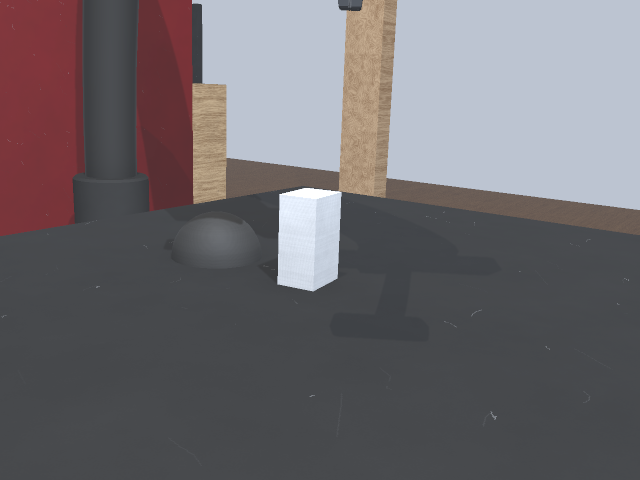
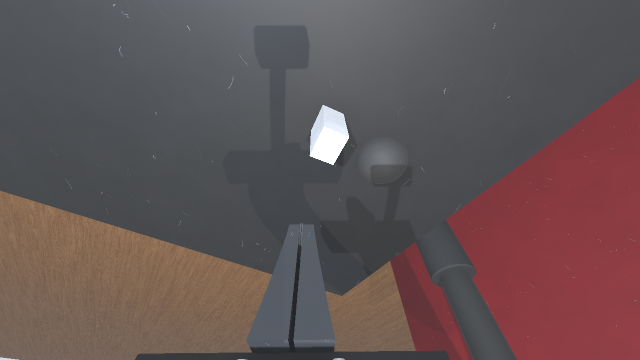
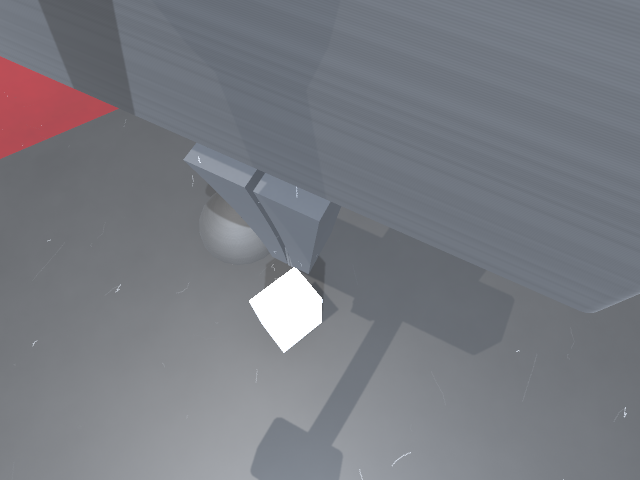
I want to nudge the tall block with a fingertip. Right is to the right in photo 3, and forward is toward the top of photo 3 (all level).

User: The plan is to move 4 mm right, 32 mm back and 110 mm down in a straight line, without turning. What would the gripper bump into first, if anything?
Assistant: Nothing
